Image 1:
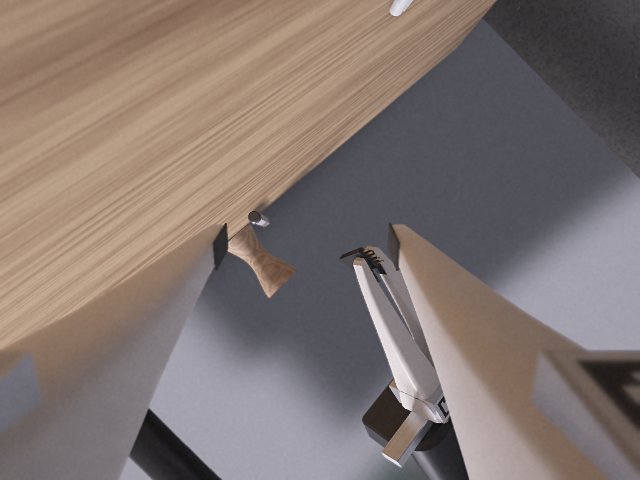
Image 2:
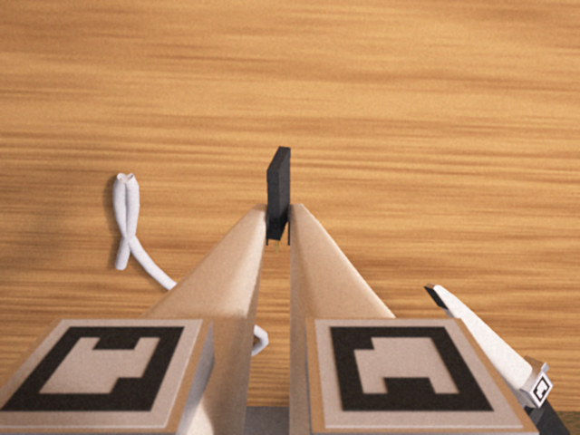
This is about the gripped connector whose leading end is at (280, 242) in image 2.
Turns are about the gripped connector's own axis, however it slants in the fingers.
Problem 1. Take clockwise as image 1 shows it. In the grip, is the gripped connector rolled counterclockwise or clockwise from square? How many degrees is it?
Counterclockwise, 13°

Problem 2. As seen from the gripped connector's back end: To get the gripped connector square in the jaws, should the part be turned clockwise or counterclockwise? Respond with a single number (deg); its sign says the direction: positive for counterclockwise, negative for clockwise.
13

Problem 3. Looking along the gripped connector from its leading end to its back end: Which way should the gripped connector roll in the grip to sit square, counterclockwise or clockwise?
Clockwise
